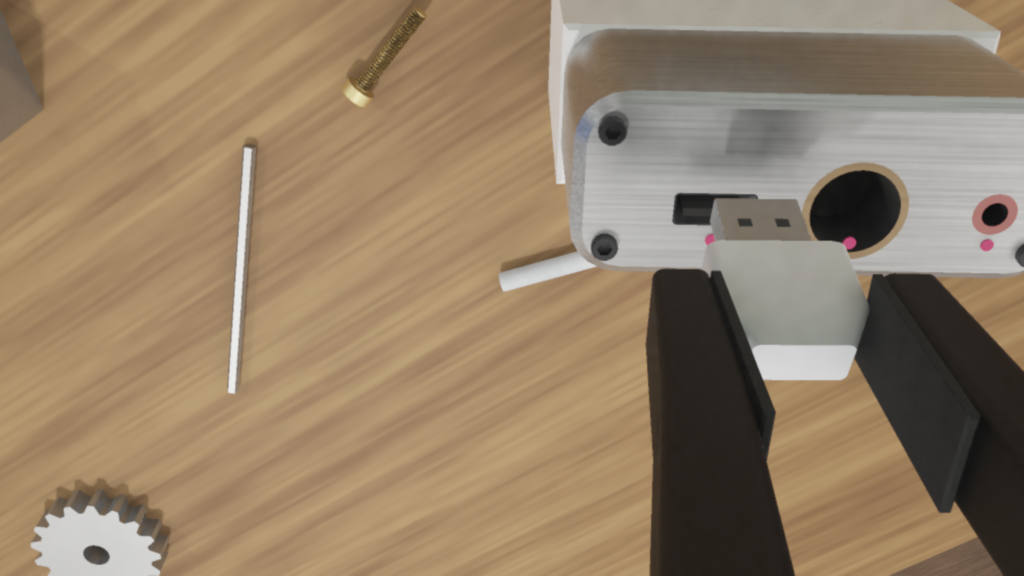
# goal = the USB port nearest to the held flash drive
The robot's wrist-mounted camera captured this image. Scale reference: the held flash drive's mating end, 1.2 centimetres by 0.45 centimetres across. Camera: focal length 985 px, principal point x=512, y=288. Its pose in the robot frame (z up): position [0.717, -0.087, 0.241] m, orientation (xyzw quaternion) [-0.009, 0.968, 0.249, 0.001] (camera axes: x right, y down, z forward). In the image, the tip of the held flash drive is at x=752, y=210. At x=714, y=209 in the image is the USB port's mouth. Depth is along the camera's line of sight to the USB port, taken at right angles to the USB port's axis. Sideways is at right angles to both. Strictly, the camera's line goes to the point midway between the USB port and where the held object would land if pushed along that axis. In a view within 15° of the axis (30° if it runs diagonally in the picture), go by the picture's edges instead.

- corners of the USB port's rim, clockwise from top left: x=676, y=194, x=756, y=195, x=752, y=224, x=673, y=222
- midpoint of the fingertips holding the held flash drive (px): x=788, y=314
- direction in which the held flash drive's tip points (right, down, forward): [-0.01, -0.68, 0.73]
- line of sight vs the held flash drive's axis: 40 degrees
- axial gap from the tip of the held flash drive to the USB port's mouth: 9.5 mm
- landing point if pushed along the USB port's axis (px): x=740, y=184
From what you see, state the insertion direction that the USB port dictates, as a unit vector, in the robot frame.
[0.00, 0.00, -1.00]
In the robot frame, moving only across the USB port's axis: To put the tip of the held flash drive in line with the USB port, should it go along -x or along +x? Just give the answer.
+x
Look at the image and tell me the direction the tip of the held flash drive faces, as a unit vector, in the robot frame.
[0.02, -0.24, -0.97]
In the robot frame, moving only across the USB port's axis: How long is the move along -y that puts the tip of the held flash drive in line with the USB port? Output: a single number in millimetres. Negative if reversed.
-4.3
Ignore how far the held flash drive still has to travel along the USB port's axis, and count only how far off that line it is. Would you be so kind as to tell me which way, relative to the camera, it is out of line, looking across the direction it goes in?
Toward the camera
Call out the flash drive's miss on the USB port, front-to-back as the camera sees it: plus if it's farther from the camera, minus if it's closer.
-2.1 mm
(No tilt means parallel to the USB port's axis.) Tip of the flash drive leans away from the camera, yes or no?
No
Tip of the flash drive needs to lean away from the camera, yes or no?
Yes
